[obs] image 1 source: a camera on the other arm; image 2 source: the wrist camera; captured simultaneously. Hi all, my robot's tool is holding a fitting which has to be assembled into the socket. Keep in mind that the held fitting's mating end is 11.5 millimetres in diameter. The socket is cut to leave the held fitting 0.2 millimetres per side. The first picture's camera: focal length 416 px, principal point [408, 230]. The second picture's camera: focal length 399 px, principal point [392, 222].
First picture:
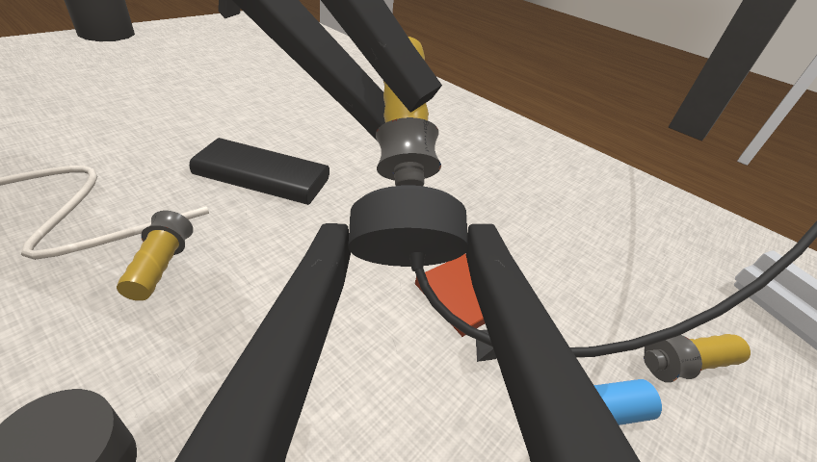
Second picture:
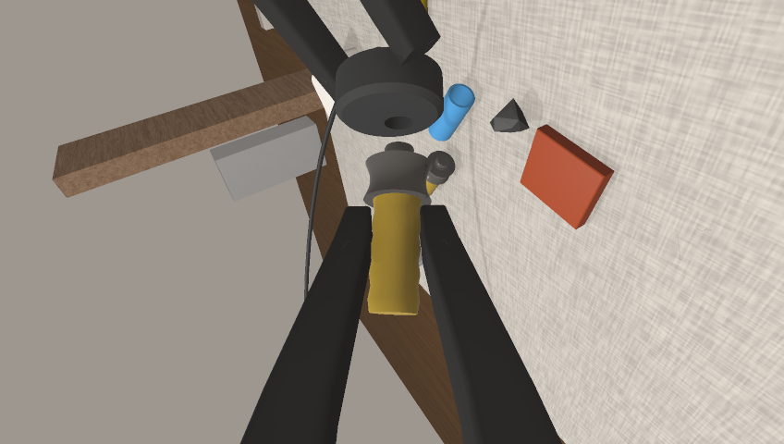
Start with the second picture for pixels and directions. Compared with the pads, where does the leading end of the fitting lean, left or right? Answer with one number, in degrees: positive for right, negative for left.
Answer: 3

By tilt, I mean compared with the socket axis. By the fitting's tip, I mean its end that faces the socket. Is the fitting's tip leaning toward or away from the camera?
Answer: It's leaning away from the camera.

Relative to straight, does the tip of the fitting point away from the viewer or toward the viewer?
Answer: away

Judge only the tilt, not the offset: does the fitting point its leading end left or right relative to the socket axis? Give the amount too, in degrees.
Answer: Right, 3°

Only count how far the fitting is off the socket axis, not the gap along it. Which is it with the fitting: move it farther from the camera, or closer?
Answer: Move it farther from the camera, 3 mm.

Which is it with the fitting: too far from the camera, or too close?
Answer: Too close to the camera, 3 mm.

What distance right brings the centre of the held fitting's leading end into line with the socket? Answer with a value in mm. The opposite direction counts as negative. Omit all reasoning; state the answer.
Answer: 0
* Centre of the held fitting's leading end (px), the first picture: [409, 185]
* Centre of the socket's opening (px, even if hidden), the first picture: [417, 214]
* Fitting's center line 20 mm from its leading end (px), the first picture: [407, 139]
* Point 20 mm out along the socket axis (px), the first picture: [416, 169]
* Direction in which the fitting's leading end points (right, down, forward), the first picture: [0.05, 0.96, -0.29]
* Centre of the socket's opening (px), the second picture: [399, 123]
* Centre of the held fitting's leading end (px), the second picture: [399, 148]
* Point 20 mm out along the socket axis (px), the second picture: [400, 170]
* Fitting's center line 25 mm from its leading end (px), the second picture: [397, 208]
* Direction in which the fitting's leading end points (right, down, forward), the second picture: [0.04, -0.96, 0.27]
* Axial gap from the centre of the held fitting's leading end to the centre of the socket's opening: 12 mm
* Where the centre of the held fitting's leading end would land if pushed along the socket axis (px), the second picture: [398, 119]
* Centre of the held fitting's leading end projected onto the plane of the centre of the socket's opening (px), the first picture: [409, 213]

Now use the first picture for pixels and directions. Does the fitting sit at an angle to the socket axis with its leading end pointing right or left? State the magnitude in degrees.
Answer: Right, 3°

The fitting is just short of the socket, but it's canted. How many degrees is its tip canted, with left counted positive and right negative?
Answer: -3°

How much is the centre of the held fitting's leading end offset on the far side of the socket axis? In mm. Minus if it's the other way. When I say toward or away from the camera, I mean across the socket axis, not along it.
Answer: -1

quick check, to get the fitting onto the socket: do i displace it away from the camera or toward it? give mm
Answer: away from the camera, 1 mm
